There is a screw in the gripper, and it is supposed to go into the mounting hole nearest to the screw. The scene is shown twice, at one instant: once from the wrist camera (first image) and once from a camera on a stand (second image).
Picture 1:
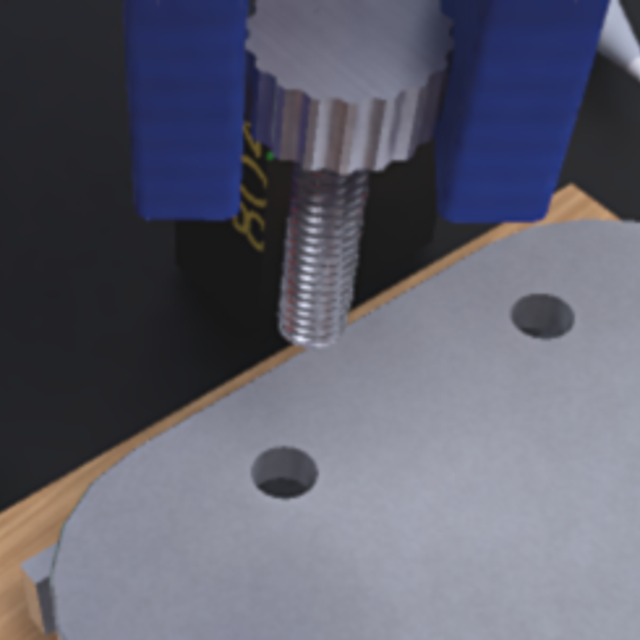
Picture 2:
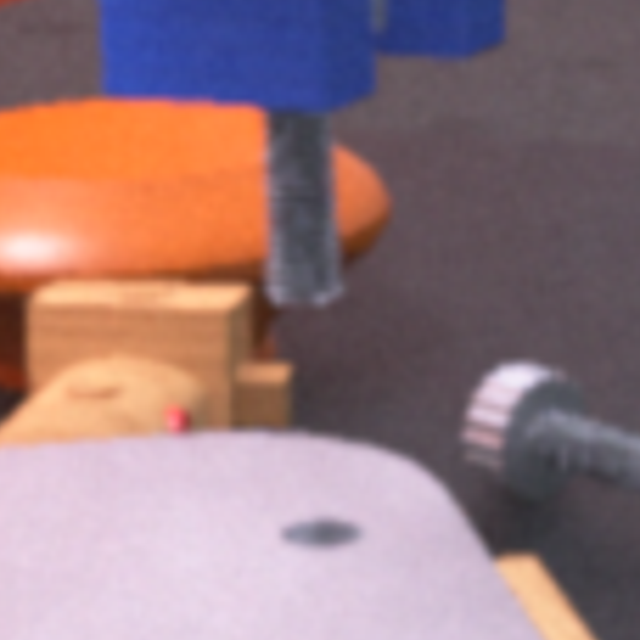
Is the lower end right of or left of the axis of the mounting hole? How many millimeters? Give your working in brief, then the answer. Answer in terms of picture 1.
Lower end at (311, 324), mounting hole at (284, 472)
Gap along the axis ≈ 20.2 mm
Pushed straight in, it lands at (296, 475)
Its miss has a component of 12.2 px right
Scale that way ≈ 10.0 px/mm
Offset = 12.2 / 10.0 = 1.2 mm
Answer: right, 1.2 mm

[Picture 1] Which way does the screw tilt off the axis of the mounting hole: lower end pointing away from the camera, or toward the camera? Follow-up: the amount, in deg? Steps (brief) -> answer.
If it were straight, the screw would be seen about 46° from end-on
It's seen about 45° from end-on
Its rear end leans 46 - 45 = 1° toward the camera, so its lower end points away from the camera
Answer: away, 1°
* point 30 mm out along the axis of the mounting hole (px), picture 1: (306, 228)
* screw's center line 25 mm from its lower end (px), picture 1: (346, 55)
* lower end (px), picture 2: (305, 292)
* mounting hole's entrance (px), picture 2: (322, 533)
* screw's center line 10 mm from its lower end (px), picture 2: (299, 168)
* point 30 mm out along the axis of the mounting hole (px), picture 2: (312, 167)
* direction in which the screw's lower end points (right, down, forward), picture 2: [0.04, 0.98, 0.20]
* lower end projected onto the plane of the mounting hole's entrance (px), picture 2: (311, 537)
